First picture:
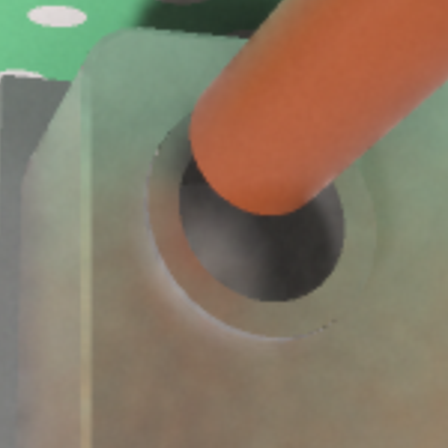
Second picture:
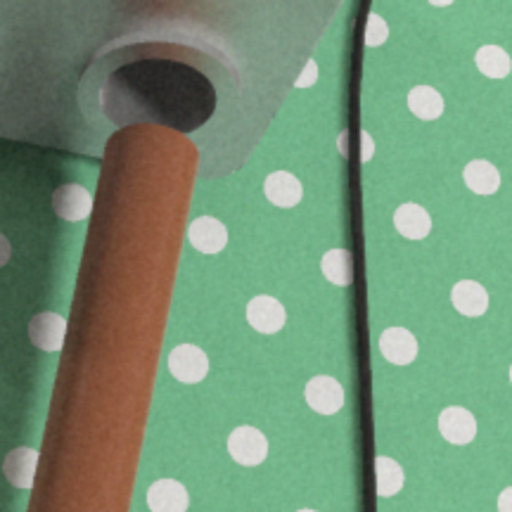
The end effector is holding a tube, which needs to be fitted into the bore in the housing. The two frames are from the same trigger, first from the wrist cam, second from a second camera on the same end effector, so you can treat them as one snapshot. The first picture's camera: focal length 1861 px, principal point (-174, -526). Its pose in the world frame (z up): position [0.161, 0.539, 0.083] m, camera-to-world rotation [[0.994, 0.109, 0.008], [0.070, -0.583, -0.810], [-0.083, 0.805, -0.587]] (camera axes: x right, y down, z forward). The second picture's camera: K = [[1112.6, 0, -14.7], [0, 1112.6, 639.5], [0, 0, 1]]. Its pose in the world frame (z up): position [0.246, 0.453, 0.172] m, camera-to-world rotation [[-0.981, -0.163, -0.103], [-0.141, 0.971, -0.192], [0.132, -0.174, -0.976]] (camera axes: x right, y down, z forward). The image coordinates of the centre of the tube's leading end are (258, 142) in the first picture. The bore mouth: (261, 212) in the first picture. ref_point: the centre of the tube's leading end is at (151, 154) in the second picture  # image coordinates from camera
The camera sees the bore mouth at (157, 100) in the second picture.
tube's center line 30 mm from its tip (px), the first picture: (363, 37)
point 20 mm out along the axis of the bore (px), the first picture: (315, 158)
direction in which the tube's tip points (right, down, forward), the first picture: [-0.14, 0.60, 0.78]
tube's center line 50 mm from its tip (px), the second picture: (88, 458)
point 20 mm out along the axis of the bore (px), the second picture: (142, 220)
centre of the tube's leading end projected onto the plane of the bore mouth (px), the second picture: (155, 125)
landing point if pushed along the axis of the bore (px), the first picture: (246, 156)

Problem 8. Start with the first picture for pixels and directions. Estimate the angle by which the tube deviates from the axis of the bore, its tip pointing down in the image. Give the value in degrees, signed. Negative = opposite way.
2

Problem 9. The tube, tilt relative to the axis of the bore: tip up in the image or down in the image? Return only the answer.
down

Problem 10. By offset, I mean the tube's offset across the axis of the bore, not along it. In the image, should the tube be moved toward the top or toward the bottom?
Bottom

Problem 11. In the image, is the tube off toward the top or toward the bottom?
Top

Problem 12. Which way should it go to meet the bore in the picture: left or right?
Right

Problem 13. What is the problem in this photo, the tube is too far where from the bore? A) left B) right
A

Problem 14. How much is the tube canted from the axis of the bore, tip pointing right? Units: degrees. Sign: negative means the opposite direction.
-4

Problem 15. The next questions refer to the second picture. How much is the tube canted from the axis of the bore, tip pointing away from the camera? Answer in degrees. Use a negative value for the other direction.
-1
